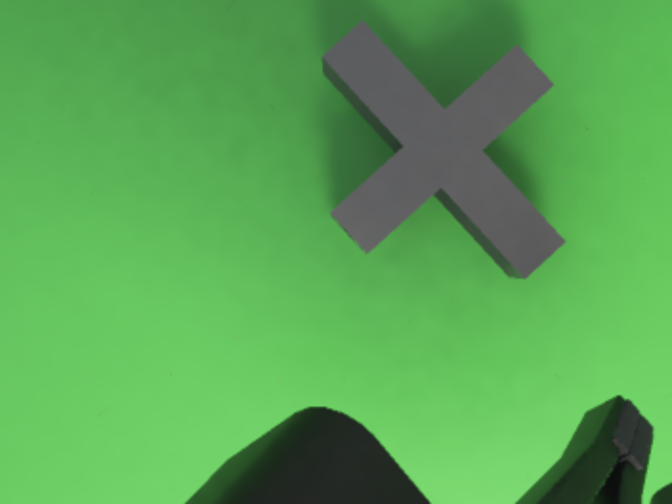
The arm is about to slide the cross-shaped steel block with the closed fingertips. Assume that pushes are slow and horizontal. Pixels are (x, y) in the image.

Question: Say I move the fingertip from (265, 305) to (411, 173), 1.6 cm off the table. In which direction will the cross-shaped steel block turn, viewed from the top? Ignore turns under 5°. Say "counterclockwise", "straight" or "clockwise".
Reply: straight
